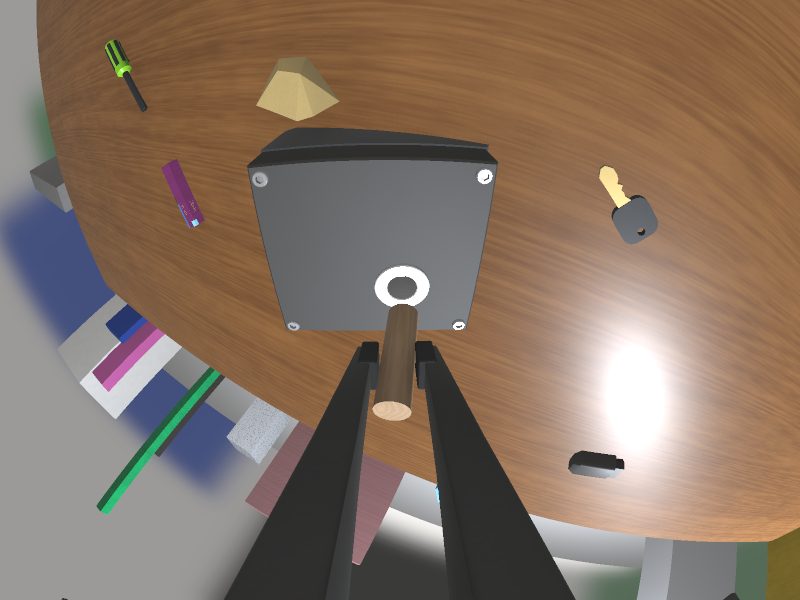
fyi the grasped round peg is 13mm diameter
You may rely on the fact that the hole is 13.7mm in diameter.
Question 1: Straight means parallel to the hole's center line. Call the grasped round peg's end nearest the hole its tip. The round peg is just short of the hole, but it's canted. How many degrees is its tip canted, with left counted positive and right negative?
-7°

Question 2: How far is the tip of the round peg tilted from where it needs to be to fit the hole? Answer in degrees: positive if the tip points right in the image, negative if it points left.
+7°

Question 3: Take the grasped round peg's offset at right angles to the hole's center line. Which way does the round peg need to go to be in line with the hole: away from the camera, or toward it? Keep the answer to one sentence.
It needs to go toward the camera.

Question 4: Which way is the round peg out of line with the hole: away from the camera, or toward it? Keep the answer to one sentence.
It is out of line away from the camera.
